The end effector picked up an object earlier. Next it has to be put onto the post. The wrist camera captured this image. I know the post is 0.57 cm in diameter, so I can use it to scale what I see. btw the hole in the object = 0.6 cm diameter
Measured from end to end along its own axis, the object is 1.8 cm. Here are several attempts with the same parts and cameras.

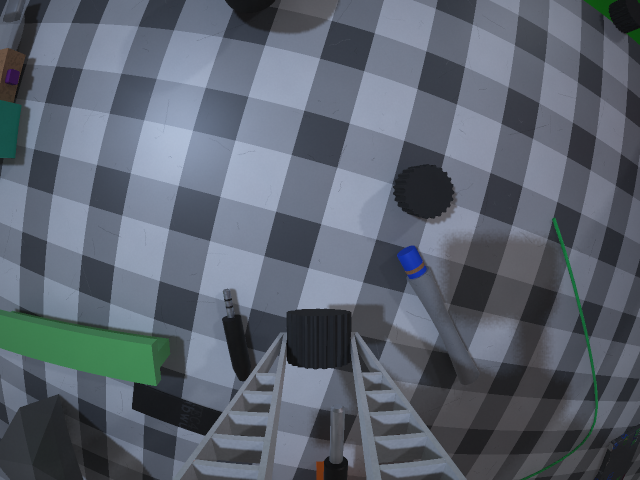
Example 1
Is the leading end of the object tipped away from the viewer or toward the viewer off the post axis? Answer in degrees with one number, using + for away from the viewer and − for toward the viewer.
-13.7
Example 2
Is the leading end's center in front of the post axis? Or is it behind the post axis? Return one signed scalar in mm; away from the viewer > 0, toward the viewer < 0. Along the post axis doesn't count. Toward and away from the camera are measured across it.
-1.7
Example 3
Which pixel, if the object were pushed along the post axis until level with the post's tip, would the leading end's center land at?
(319, 408)
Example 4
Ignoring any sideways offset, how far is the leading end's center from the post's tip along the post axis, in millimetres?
21.8 mm

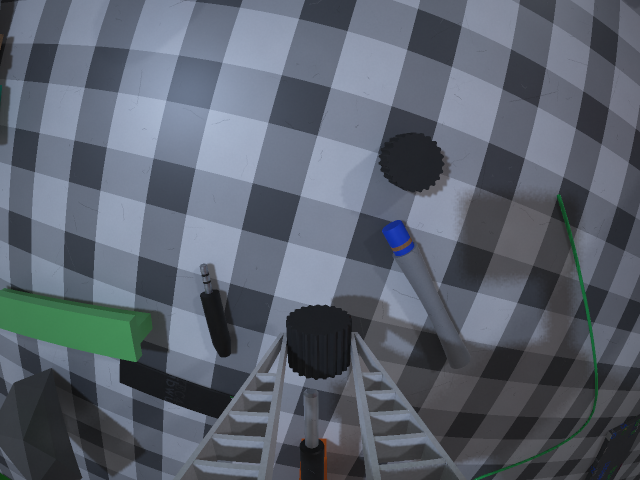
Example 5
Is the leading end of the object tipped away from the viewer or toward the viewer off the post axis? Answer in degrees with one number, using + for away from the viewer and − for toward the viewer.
0.7
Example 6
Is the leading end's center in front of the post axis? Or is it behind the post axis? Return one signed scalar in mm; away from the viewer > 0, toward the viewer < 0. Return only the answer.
4.3
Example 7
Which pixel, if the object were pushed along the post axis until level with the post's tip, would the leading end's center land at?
(319, 384)
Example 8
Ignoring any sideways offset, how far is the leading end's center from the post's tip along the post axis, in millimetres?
11.1 mm

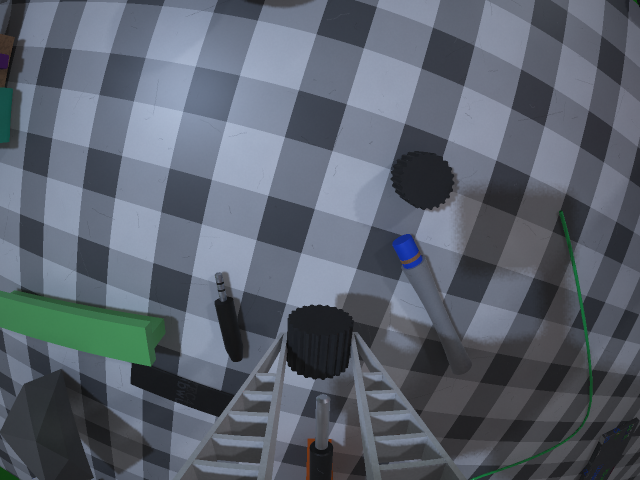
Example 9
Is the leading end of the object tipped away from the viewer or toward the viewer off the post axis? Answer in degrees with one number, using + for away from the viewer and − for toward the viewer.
0.0
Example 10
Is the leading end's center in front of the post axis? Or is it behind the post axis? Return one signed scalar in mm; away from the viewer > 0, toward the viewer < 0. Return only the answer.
-0.3
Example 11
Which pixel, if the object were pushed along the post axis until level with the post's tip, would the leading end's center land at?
(317, 397)
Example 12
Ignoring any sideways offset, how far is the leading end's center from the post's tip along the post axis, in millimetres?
18.0 mm

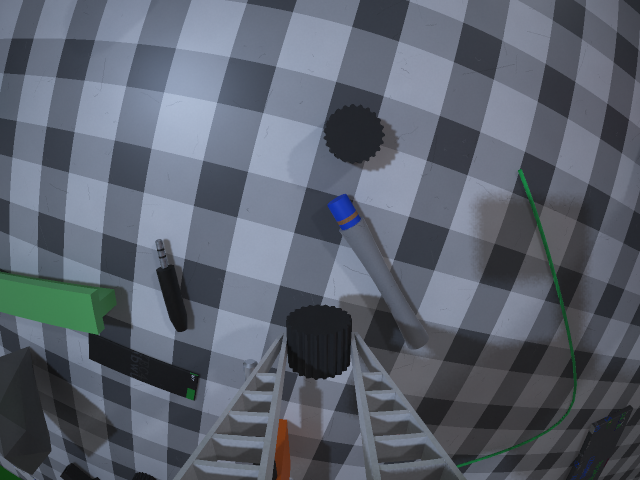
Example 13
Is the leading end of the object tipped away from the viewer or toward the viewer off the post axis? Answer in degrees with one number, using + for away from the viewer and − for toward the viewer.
0.0
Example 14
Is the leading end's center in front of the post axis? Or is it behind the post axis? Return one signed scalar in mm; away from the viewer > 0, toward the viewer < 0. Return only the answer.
-3.5
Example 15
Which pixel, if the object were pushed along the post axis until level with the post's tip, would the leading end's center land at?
(319, 363)
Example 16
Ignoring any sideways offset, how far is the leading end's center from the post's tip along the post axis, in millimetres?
1.1 mm

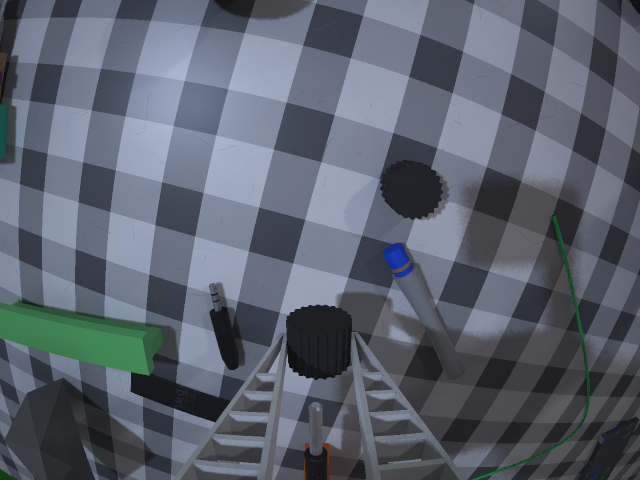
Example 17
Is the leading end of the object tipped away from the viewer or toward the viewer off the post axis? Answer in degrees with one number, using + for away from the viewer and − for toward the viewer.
0.0
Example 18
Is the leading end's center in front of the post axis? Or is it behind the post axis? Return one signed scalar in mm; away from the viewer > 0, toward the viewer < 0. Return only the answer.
-0.9
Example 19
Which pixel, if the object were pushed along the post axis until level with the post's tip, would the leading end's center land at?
(319, 406)
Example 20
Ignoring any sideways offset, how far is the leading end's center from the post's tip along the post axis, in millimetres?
22.9 mm

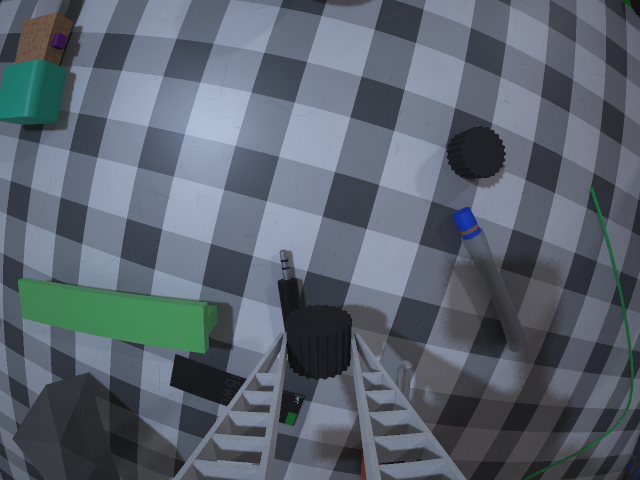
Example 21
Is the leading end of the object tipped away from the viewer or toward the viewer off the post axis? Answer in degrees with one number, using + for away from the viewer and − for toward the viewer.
8.1
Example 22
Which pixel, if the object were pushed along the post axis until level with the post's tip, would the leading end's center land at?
(319, 365)
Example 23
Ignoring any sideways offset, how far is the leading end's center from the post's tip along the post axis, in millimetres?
1.8 mm
